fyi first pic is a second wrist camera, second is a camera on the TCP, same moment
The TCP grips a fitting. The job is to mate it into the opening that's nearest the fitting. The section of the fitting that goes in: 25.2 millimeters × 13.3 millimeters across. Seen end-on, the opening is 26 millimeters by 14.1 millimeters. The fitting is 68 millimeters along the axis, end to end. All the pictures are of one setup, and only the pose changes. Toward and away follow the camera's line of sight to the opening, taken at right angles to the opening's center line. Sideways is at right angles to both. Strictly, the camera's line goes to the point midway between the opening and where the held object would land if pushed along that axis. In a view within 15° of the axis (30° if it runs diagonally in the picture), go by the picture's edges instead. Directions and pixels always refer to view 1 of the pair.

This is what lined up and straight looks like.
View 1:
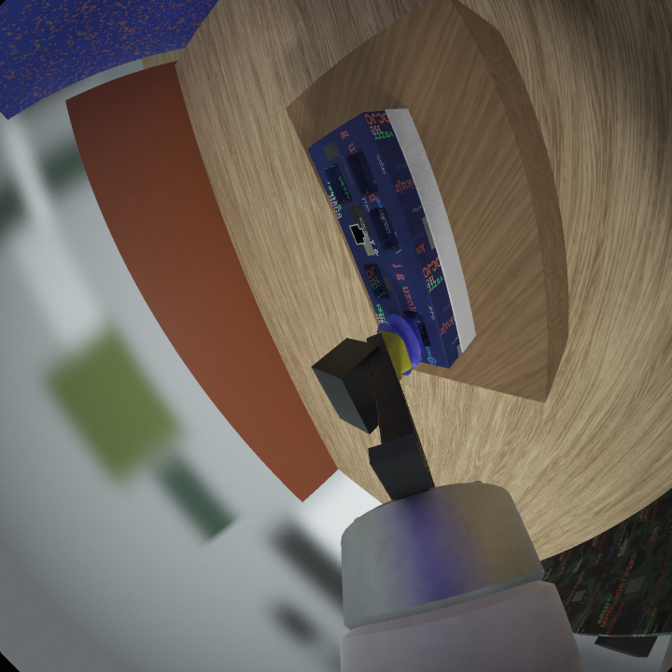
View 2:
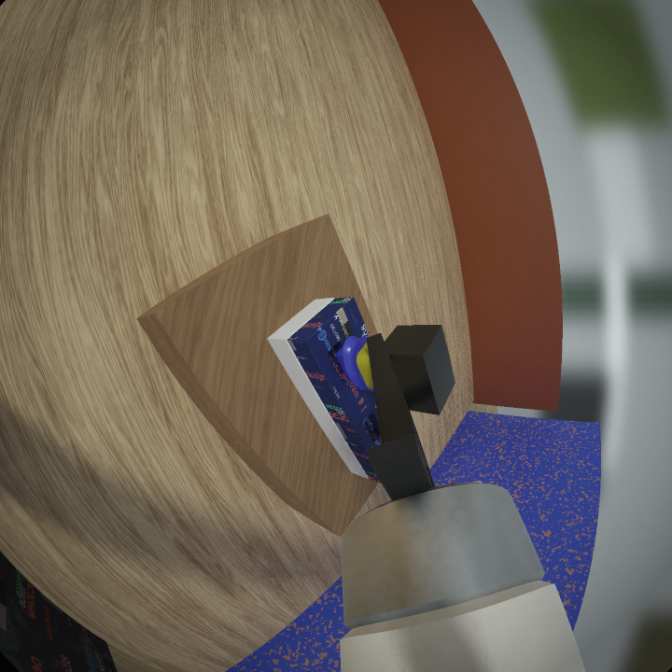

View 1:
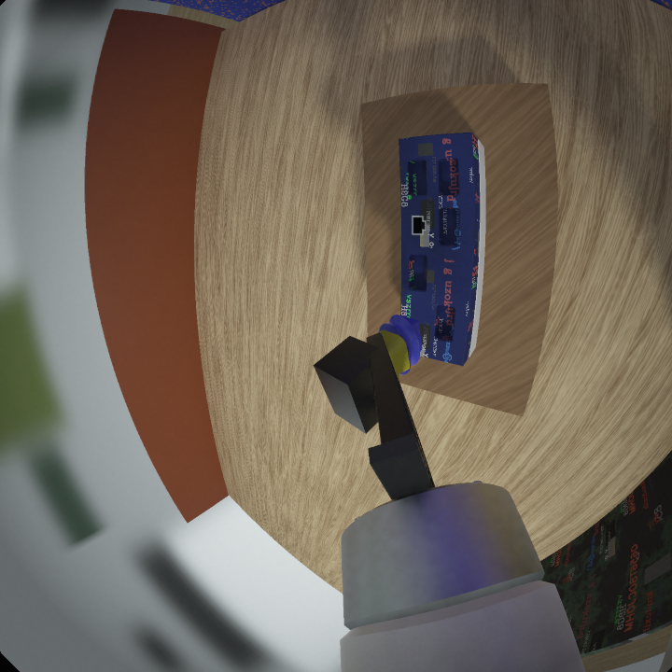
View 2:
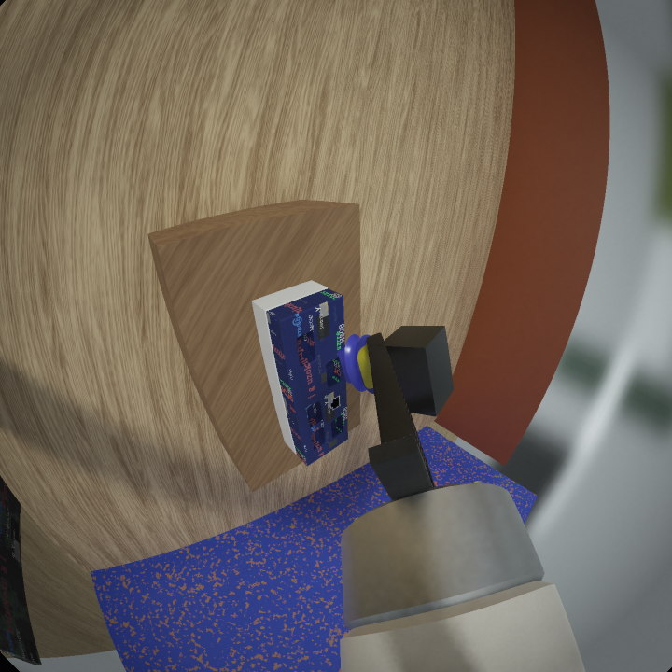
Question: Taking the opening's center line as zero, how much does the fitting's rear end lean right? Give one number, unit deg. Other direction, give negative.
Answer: -10
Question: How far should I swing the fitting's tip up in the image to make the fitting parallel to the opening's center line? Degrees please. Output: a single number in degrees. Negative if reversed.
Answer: -19
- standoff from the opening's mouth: 31 mm

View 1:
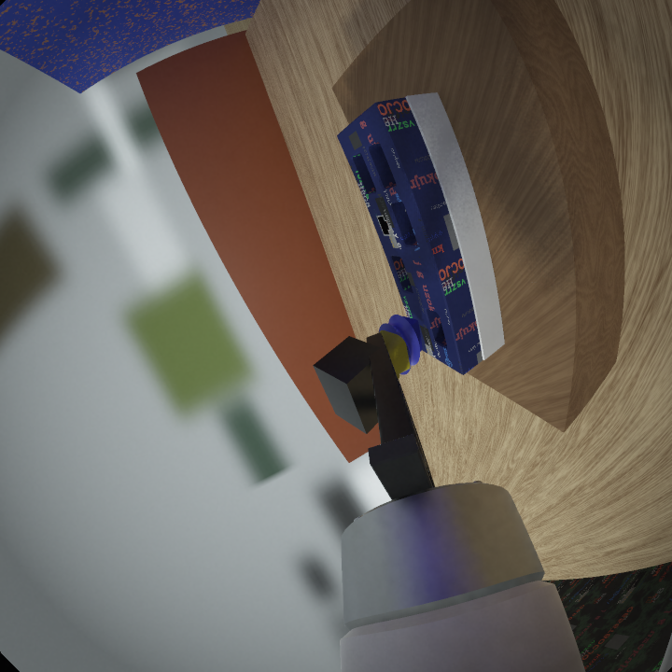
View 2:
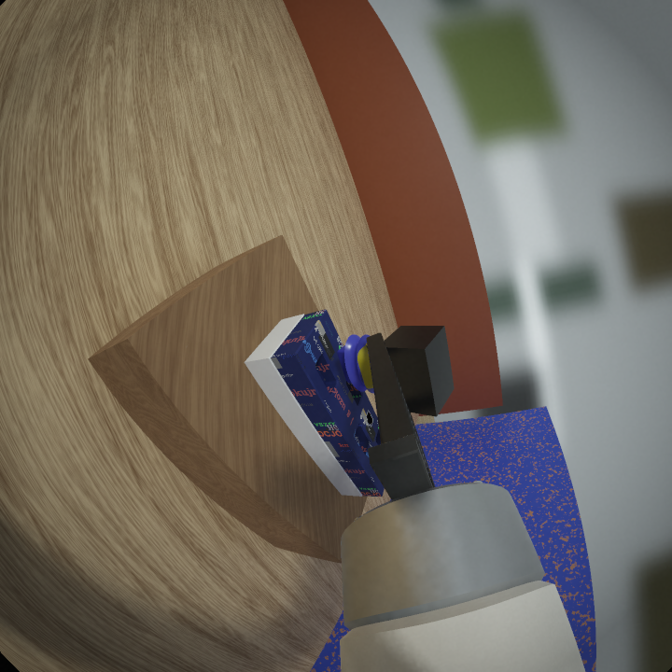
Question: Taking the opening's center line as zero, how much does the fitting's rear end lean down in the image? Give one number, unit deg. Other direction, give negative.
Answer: 10
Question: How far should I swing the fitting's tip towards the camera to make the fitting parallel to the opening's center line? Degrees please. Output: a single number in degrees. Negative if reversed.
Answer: 16
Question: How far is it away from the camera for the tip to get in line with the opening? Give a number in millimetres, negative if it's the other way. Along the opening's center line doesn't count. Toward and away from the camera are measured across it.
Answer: -9
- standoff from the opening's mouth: 12 mm

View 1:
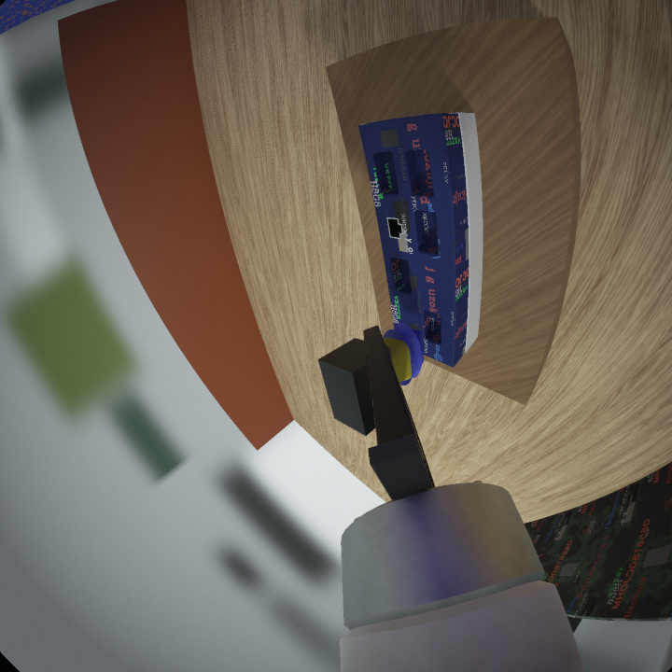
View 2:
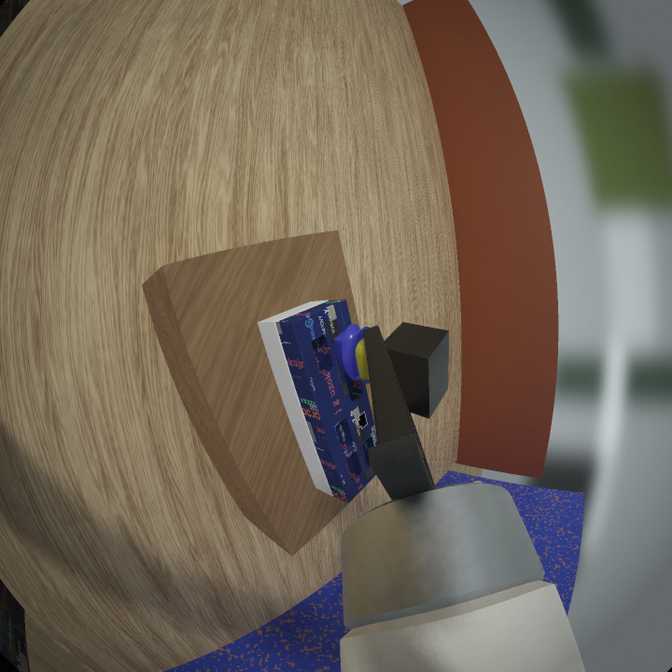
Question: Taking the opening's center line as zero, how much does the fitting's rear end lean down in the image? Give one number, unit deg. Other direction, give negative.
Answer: -6
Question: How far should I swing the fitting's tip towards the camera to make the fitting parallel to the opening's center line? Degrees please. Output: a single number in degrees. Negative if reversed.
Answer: 9
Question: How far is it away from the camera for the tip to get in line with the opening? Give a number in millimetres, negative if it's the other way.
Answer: -5
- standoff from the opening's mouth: 17 mm

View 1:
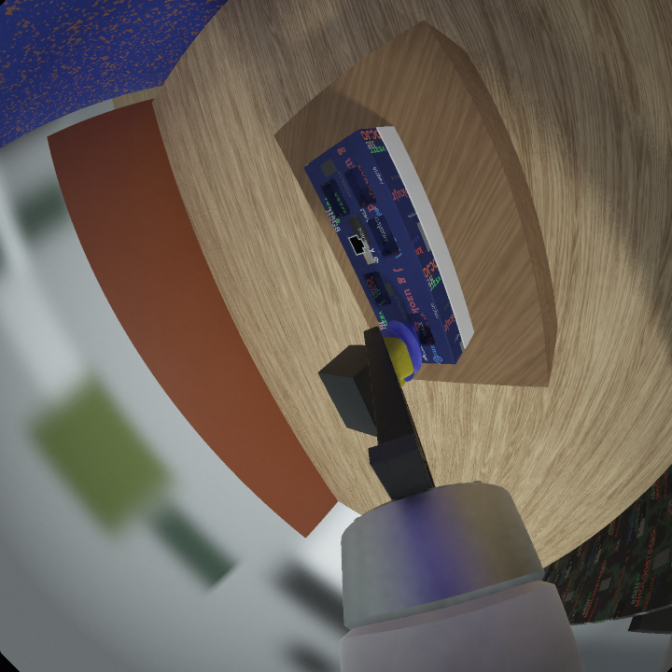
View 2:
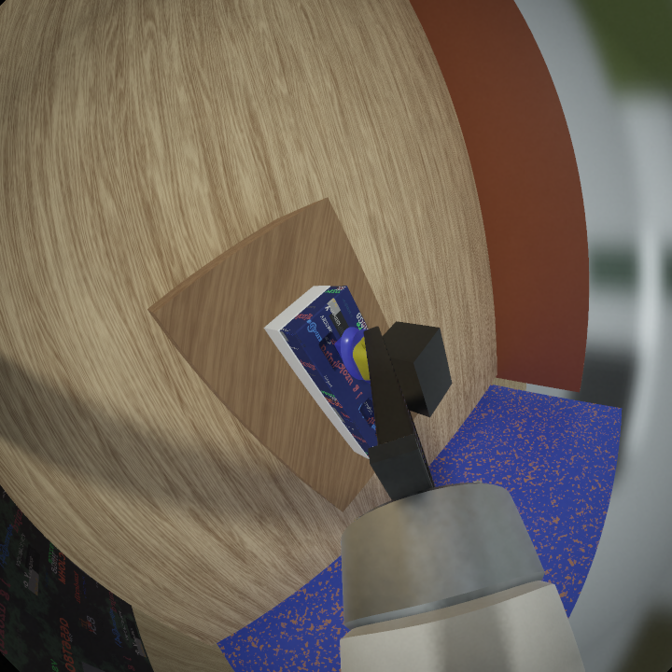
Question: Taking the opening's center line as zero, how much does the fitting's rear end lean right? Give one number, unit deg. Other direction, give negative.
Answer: -2
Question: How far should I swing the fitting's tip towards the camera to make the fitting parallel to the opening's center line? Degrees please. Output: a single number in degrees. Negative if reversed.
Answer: 2
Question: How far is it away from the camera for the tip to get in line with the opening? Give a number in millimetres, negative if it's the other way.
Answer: -2
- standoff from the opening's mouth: 12 mm

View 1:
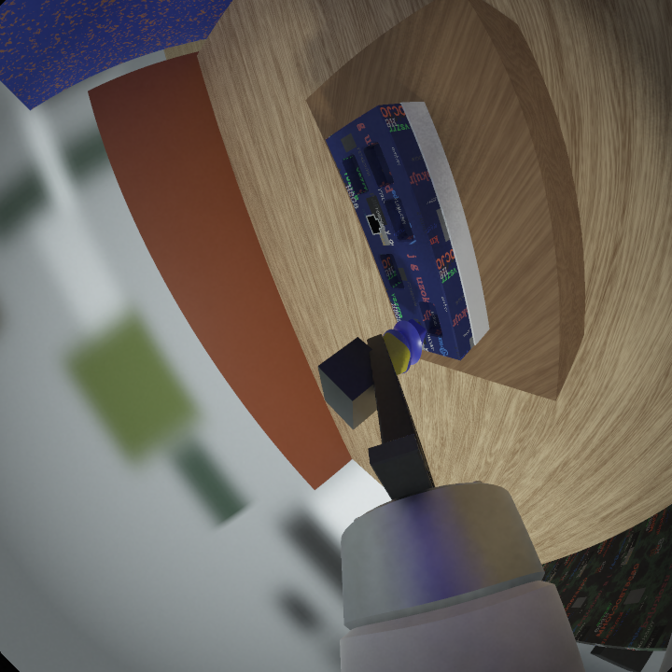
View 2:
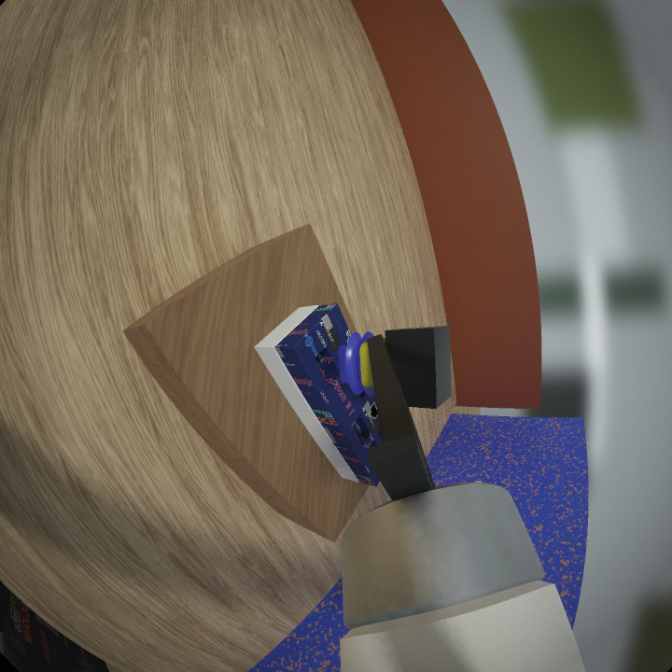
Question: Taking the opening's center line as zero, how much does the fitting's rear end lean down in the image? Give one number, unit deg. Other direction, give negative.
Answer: -1
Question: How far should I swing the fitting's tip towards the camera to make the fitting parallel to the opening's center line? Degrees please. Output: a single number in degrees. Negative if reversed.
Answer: 0
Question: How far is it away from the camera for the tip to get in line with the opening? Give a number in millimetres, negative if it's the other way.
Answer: -3
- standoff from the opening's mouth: 15 mm
